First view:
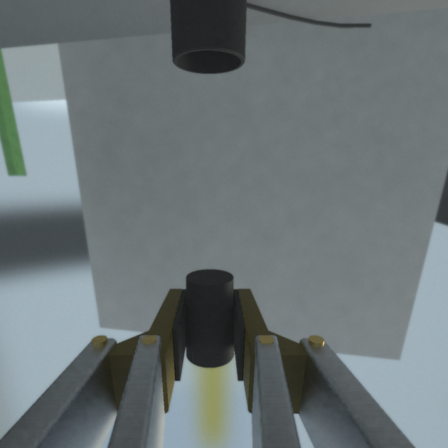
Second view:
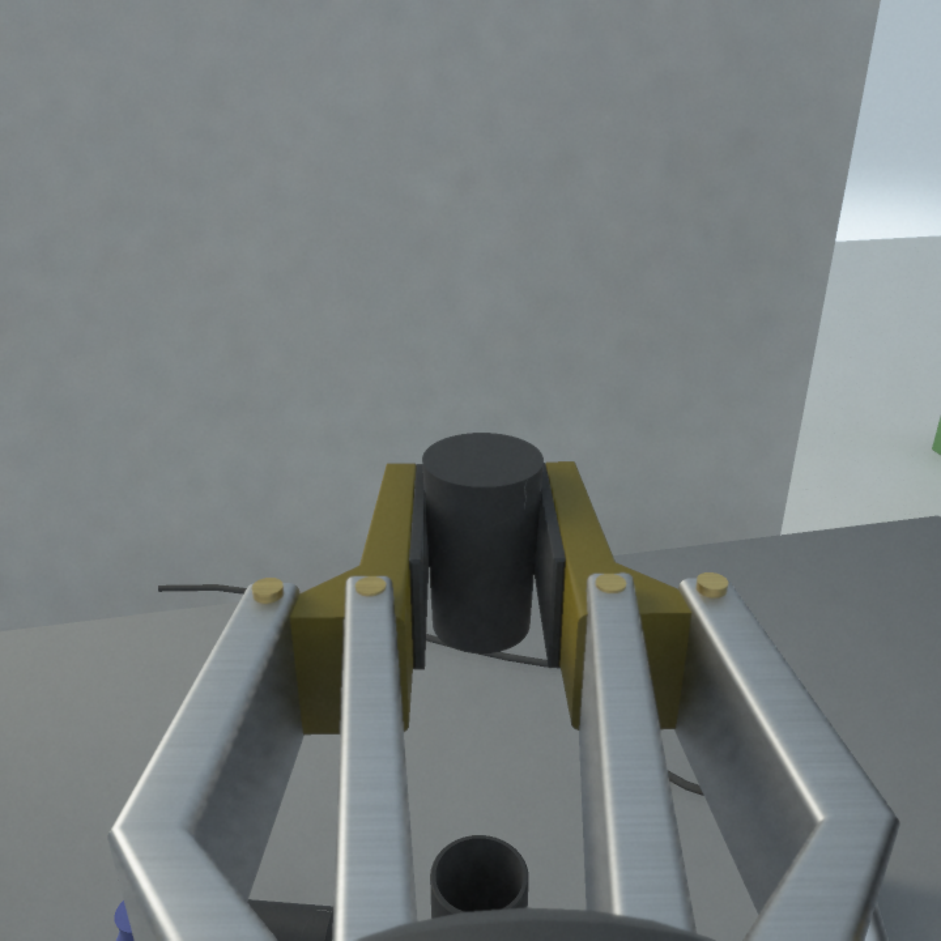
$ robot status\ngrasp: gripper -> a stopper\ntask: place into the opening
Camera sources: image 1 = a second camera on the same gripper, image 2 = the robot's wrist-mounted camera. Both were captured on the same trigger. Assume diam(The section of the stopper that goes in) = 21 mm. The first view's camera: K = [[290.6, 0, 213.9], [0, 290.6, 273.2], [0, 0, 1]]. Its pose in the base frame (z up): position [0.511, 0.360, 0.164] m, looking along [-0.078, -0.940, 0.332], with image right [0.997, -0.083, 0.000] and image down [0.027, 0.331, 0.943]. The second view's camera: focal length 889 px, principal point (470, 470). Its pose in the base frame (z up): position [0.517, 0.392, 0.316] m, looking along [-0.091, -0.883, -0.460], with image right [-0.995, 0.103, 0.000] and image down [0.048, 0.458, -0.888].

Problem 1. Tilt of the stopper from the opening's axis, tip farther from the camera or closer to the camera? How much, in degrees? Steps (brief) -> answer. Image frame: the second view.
If it were straight, the stopper would be seen about 53° from end-on
It's seen about 53° from end-on
Its tail end leans 53 - 53 = 0°
Final answer: 0°
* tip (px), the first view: (209, 276)
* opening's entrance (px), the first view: (208, 63)
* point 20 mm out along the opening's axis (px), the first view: (209, 130)
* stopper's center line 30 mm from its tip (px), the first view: (210, 339)
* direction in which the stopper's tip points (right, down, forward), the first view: [0.00, -0.94, -0.33]
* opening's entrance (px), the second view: (479, 874)
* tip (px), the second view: (481, 622)
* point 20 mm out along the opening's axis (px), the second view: (479, 815)
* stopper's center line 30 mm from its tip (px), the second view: (482, 492)
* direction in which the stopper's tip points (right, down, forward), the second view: [0.00, 0.89, 0.46]
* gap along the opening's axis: 75.1 mm
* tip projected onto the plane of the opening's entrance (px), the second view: (479, 874)
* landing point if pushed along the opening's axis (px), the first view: (208, 63)
